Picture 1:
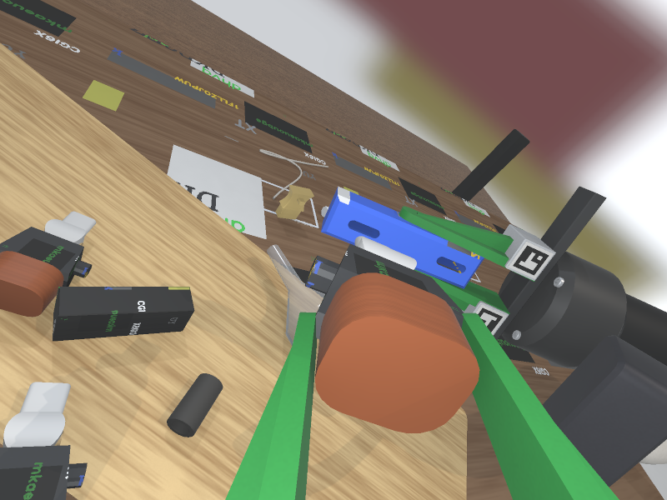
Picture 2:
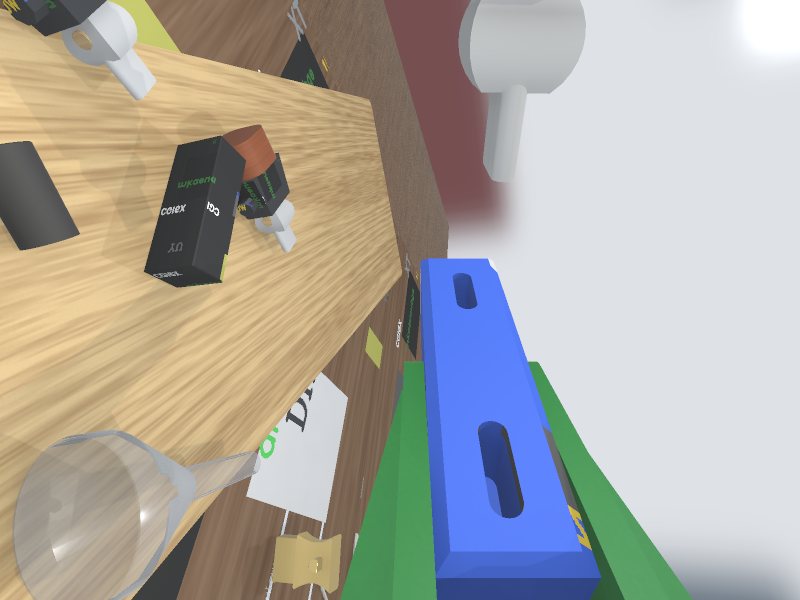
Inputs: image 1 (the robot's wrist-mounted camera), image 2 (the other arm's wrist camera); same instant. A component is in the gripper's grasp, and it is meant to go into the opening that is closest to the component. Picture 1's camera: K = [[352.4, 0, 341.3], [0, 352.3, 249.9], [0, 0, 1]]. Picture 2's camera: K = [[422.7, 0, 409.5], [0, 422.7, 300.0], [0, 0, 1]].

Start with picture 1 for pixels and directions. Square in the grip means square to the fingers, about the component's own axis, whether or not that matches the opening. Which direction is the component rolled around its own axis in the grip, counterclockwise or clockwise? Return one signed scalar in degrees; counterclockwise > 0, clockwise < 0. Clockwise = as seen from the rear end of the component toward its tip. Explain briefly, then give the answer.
Across its tip, its midline runs from [356, 239] to [390, 253]
Square in the fingers, that would run from [354, 245] to [392, 246]
So it's rolled about 23° clockwise
So: -23
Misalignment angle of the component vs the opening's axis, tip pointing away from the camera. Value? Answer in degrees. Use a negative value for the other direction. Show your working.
If it were straight, the component would be seen about 25° from end-on
It's seen about 23° from end-on
Its rear end leans 25 - 23 = 2° toward the camera, so its tip points away from the camera
So: 2
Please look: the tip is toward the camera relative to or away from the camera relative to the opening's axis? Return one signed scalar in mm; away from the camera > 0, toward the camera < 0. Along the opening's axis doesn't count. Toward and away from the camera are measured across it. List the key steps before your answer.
Picture 1: tip at [373, 246], opening at [364, 229]
Picture 2: tip at [497, 171], opening at [464, 289]
Let g be the gap along the axis, d the offset away from picture 1's camera, and s the offset to the right in picture 1
s ≈ 2.9 mm
In picture 1 it looks 7.3 mm out along the axis: 0.37 g + 0.93 d - 0.02 s = 7.3
In picture 2 it looks 25.1 mm out along the axis: 0.85 g - 0.36 d - 0.39 s = 25.1
Solving: g = 29.3 mm, d = -3.7 mm
So: -3.7
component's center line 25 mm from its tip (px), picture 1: [378, 274]
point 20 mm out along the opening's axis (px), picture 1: [366, 246]
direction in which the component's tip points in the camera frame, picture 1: [0.02, -0.39, 0.92]
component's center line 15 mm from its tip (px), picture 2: [507, 90]
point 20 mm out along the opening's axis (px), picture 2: [470, 213]
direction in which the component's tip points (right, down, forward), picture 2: [-0.02, 0.84, 0.54]
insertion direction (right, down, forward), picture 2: [0.00, 0.83, 0.56]
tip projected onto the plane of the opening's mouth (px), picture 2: [483, 290]
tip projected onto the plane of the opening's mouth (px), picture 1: [368, 221]
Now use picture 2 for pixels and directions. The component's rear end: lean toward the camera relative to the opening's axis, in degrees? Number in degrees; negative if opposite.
-1
